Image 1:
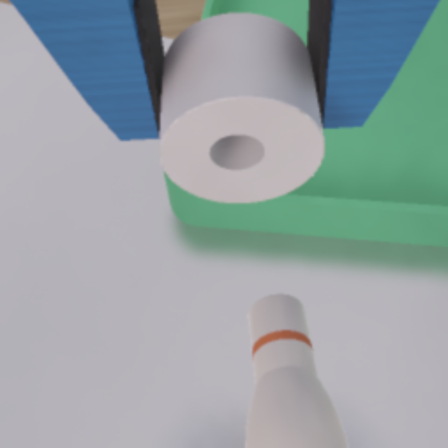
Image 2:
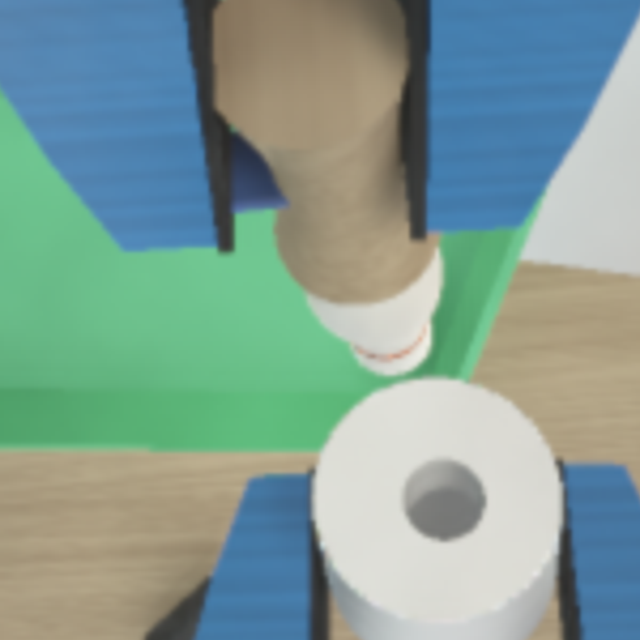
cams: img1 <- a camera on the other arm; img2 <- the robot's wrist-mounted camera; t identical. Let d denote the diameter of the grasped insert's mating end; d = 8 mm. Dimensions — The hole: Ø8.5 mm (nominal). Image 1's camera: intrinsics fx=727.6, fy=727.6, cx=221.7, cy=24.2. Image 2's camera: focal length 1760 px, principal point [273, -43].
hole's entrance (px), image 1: [237, 152]
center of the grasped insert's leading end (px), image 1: [276, 311]
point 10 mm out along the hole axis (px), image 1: [240, 208]
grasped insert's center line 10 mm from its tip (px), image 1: [286, 379]
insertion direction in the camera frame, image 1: [-0.03, -0.66, 0.75]
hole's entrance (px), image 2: [443, 499]
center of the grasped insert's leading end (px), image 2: [390, 334]
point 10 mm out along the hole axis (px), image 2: [441, 463]
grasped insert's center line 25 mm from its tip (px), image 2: [364, 249]
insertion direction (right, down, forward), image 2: [0.10, 0.60, 0.80]
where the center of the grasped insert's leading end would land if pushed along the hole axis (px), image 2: [399, 421]
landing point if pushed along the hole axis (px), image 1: [265, 184]
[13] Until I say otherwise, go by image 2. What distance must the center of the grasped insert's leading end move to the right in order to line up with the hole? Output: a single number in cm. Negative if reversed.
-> 0.38
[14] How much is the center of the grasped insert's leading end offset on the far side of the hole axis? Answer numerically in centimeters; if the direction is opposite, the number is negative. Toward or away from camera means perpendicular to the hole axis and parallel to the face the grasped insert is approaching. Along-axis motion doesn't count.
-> 0.86
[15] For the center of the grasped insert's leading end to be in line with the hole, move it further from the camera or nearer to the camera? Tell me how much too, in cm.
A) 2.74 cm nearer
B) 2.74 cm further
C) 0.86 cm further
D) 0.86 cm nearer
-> D
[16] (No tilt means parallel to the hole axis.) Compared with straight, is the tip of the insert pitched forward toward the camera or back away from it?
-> The tip is pitched back away from the camera.
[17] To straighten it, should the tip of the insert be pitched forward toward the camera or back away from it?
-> The tip should be pitched forward toward the camera.
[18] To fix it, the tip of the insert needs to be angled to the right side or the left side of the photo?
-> It needs to be angled to the left side.
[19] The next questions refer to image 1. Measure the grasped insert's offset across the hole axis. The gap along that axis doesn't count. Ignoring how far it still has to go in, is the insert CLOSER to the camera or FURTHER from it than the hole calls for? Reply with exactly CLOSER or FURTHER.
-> FURTHER
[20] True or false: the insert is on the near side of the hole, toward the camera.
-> False
